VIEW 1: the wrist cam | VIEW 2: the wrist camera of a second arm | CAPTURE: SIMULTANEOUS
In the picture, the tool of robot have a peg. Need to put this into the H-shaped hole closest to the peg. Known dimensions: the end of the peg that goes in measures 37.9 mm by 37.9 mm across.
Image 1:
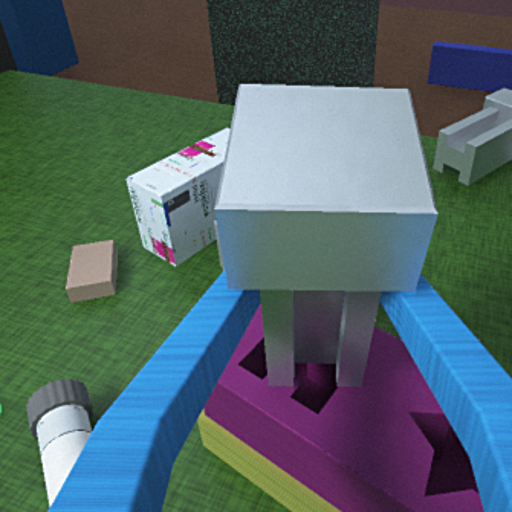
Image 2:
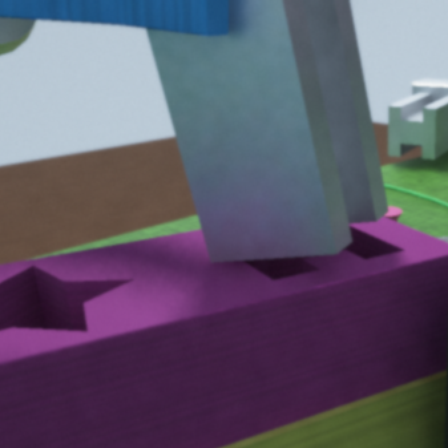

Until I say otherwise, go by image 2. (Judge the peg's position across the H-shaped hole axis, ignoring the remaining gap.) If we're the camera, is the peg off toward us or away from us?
toward us
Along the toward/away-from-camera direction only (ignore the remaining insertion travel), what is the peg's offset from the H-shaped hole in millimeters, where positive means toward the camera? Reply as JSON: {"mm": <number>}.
{"mm": 5}
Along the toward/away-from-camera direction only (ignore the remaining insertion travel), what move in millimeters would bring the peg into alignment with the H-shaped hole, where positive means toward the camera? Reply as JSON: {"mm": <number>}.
{"mm": -5}
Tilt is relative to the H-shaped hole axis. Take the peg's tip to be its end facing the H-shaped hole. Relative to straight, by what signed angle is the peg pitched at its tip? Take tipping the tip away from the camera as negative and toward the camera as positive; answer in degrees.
+3.6°
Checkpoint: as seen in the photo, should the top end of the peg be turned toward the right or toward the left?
right
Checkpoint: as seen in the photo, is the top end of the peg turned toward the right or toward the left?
left
